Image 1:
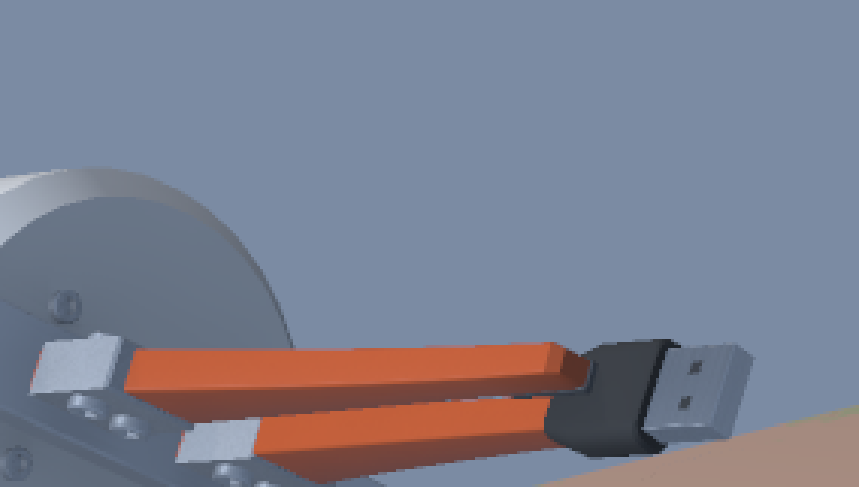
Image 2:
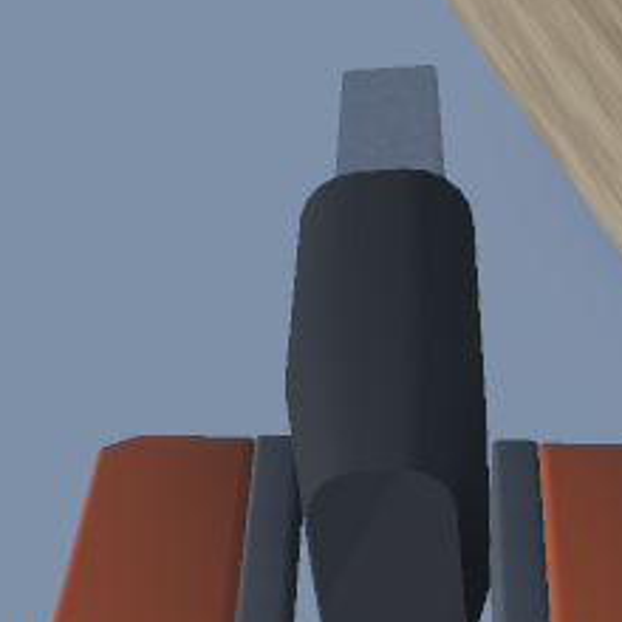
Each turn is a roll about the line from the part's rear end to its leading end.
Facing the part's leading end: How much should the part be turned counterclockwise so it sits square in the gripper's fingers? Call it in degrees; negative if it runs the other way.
+6
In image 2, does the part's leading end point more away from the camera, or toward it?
away
